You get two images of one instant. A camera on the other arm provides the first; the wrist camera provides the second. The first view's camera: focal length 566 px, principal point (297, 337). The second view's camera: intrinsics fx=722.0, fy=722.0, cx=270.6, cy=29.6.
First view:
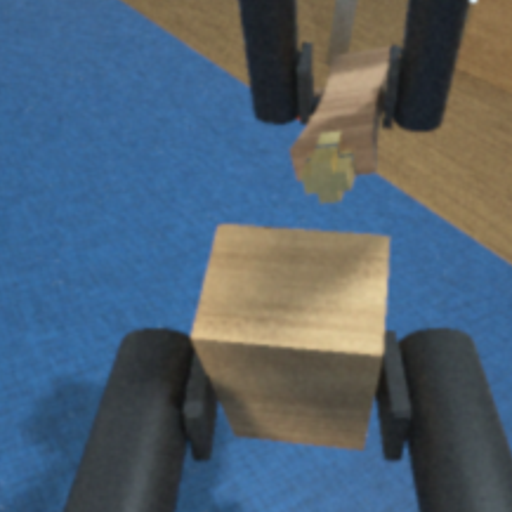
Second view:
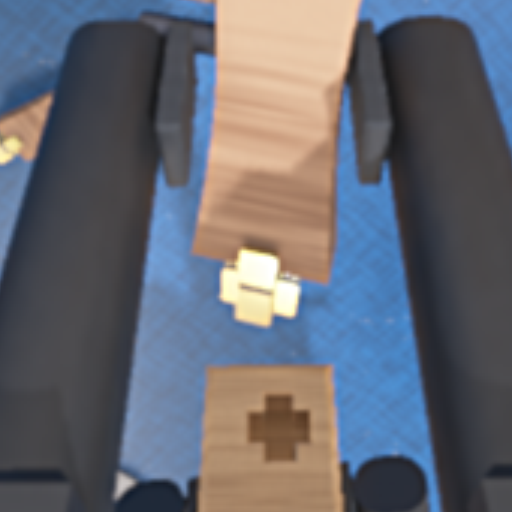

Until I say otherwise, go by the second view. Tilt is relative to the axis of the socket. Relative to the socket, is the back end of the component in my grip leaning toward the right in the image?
Yes
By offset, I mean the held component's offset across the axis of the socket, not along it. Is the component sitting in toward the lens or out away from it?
out
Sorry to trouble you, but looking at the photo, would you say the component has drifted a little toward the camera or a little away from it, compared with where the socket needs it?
away
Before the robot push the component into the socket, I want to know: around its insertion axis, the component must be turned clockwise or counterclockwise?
Counterclockwise
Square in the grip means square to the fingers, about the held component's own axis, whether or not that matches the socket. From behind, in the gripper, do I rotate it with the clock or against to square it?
against
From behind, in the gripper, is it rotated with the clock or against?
with
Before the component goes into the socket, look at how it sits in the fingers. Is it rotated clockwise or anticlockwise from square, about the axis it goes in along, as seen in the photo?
It's rotated clockwise from square.
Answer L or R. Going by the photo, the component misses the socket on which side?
L
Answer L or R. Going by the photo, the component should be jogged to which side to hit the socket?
R
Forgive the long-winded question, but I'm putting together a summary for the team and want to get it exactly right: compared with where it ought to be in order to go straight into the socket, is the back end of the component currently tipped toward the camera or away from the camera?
Away
